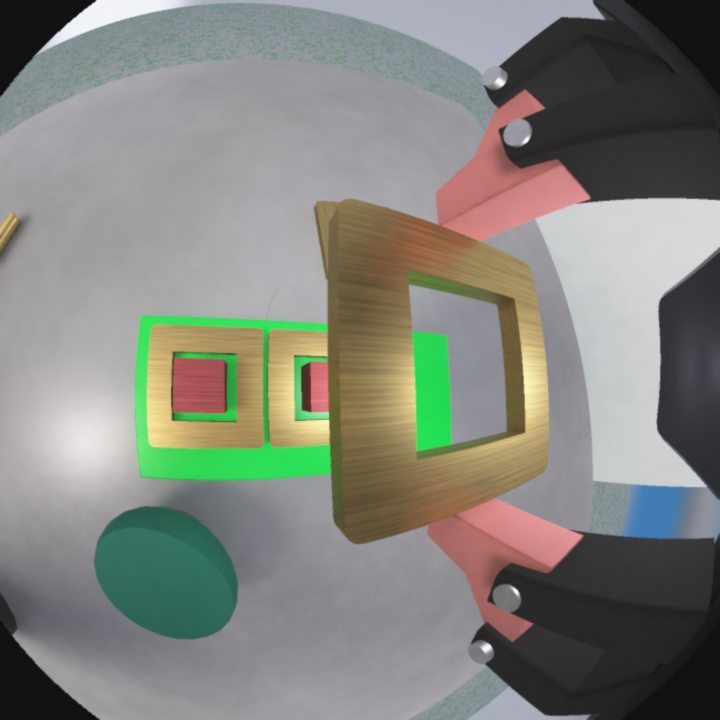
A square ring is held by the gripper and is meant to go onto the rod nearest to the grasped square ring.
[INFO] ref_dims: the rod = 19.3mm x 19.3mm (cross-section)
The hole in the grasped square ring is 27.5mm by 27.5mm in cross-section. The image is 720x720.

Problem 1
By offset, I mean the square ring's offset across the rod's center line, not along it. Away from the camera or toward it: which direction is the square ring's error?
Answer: Away from the camera.

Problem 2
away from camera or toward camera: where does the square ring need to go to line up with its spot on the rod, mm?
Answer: toward camera, 1.2 mm

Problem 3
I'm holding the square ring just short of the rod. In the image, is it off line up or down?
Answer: up
